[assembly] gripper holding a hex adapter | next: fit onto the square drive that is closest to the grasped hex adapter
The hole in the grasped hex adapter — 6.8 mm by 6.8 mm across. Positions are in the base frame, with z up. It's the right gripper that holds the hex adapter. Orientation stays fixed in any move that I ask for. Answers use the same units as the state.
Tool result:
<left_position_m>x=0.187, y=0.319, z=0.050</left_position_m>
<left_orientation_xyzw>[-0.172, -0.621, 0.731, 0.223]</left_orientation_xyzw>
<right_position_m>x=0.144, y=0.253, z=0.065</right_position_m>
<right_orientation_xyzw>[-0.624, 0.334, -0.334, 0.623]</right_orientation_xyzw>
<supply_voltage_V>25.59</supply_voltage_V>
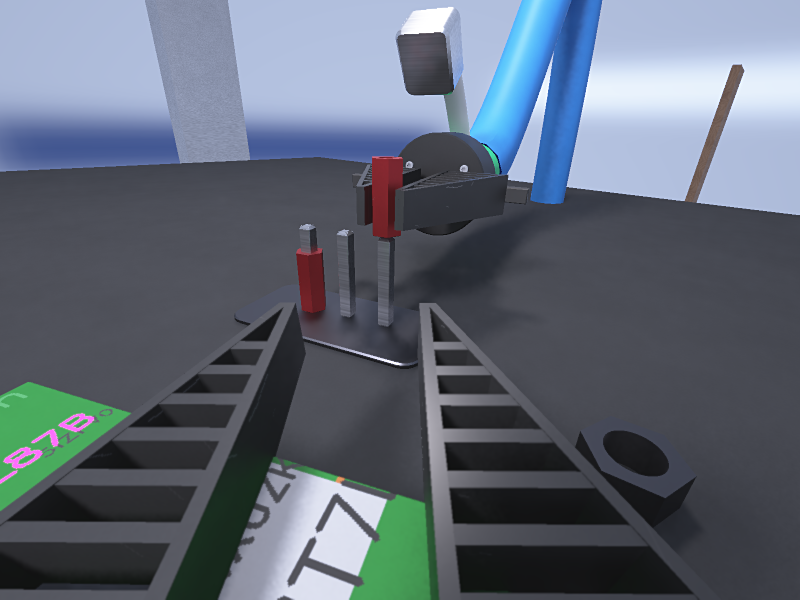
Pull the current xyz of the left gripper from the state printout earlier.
x=0.187, y=0.319, z=0.050
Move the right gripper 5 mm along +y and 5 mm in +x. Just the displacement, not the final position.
x=0.005, y=0.005, z=0.000
